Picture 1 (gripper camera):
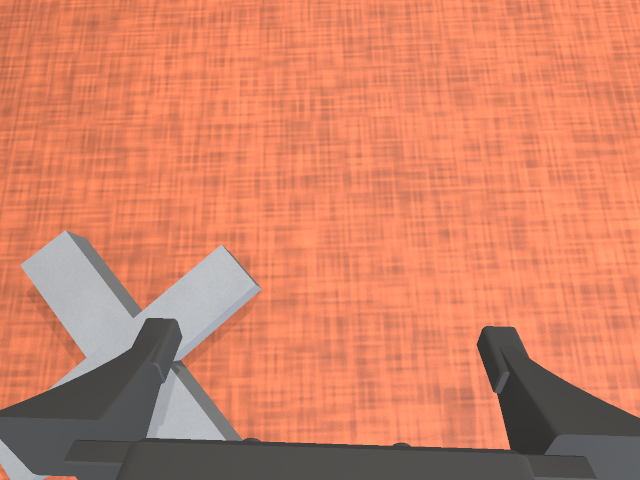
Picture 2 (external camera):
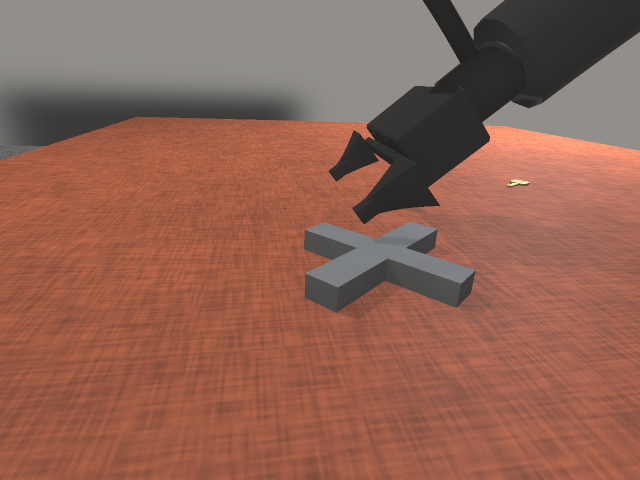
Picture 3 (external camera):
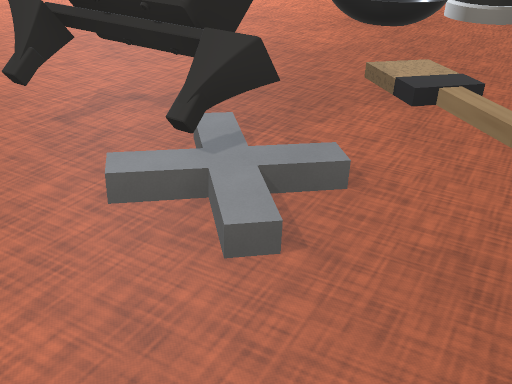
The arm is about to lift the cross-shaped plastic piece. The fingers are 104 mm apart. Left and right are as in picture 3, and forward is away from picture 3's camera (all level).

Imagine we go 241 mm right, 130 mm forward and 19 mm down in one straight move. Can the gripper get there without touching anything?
No
